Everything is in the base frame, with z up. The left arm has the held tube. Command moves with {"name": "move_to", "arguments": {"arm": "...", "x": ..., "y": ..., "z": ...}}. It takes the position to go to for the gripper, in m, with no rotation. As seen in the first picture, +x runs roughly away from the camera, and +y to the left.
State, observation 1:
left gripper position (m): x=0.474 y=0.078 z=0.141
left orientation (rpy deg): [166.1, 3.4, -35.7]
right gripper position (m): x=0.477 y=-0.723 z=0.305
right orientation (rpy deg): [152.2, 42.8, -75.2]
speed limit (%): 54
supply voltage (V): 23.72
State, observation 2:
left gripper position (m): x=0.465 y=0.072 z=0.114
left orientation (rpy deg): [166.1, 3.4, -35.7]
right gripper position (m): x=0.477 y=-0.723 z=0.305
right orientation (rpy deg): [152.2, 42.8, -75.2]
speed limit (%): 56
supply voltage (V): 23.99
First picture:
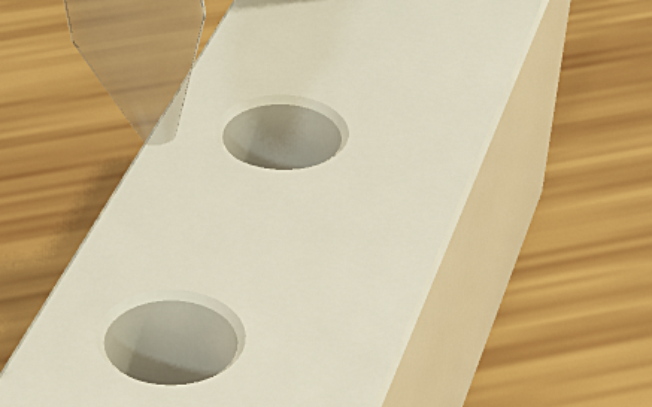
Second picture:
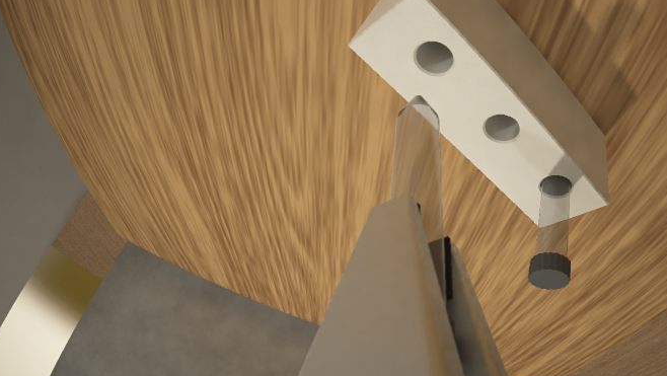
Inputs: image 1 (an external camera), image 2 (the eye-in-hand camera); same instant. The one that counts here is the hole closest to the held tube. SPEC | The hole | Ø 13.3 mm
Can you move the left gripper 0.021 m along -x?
{"name": "move_to", "arguments": {"arm": "left", "x": 0.444, "y": 0.072, "z": 0.114}}
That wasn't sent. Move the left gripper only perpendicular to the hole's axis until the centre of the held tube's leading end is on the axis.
{"name": "move_to", "arguments": {"arm": "left", "x": 0.465, "y": 0.071, "z": 0.114}}
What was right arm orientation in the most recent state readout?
[152.2, 42.8, -75.2]
